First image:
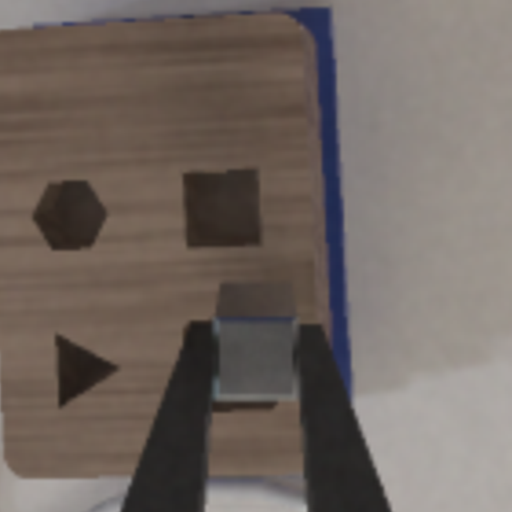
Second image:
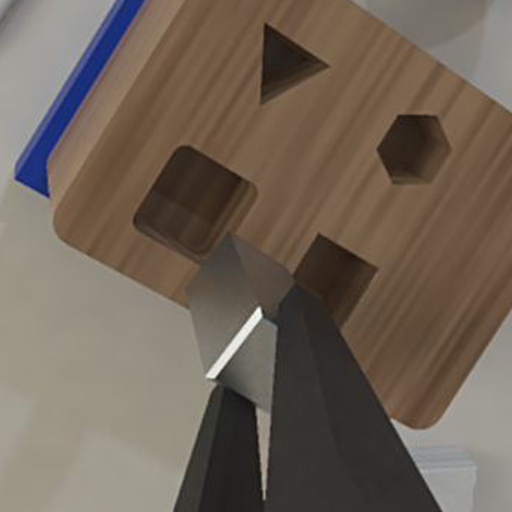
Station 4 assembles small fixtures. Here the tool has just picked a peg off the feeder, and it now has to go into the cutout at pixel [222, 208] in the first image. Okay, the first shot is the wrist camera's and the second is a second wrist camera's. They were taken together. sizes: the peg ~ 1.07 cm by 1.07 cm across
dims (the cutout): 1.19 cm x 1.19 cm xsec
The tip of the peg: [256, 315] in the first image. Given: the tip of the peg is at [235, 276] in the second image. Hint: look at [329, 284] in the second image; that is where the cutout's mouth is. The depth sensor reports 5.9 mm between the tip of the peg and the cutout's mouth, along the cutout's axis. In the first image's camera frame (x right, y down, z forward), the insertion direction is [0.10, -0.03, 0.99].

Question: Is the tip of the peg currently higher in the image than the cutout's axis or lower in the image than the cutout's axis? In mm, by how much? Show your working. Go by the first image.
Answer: Tip at [256, 315], cutout at [222, 208]
Gap along the axis ≈ 5.9 mm
Pushed straight in, it lands at [259, 307]
Its miss has a component of 98.5 px down in the image
Scale that way ≈ 6.38 px/mm
Offset = 98.5 / 6.38 = 15.4 mm
Answer: 15.4 mm lower
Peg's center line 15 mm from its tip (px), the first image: [256, 337]
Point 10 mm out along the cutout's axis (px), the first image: [213, 216]
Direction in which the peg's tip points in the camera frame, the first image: [0.00, -0.03, 1.00]
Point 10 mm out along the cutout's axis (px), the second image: [349, 305]
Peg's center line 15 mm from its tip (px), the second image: [251, 320]
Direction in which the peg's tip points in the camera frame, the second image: [-0.19, -0.29, 0.94]
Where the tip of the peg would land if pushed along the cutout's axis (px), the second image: [227, 264]
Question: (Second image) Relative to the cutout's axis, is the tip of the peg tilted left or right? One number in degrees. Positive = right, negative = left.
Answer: 3
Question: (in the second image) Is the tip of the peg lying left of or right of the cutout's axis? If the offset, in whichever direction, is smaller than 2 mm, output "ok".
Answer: Left
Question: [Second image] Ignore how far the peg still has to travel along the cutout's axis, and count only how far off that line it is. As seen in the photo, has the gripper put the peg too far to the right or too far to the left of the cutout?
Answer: It has put it too far to the left.
